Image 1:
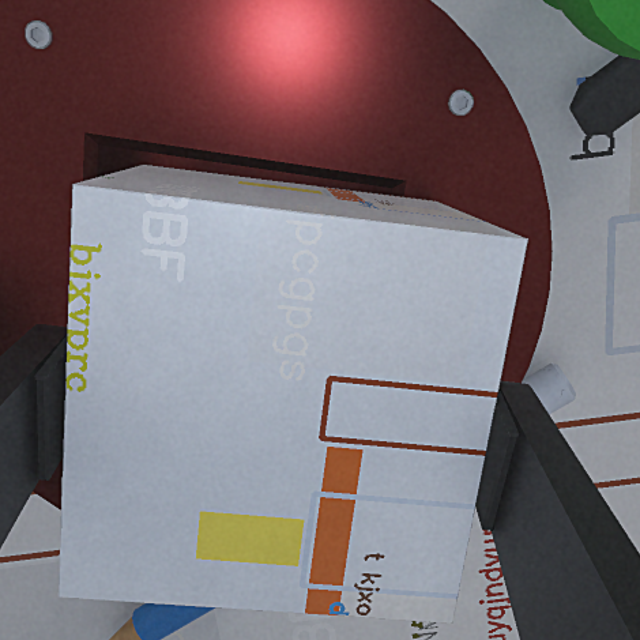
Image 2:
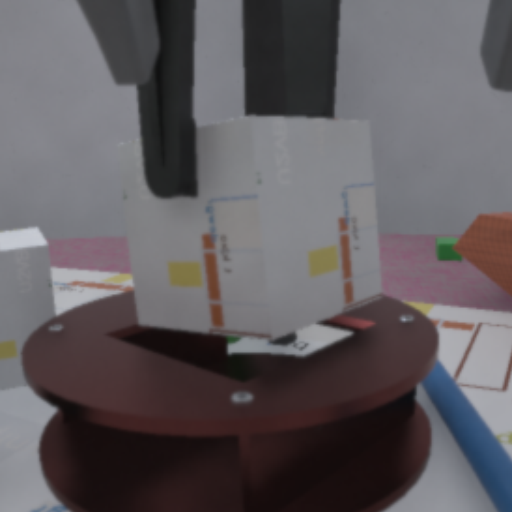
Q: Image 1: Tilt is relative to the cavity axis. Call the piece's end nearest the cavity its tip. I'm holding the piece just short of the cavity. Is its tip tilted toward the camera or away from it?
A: Away from the camera.

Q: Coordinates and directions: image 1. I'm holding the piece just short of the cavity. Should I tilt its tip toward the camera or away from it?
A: Toward the camera.

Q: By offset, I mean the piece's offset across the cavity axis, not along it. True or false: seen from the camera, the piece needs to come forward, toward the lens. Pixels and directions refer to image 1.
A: True

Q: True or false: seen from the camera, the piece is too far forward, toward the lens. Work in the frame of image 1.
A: False

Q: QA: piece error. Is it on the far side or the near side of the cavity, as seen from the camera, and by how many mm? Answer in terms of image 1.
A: Far side, 1 mm

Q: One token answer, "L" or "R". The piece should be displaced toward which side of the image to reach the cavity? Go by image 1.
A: L

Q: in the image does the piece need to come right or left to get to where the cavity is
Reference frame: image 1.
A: left
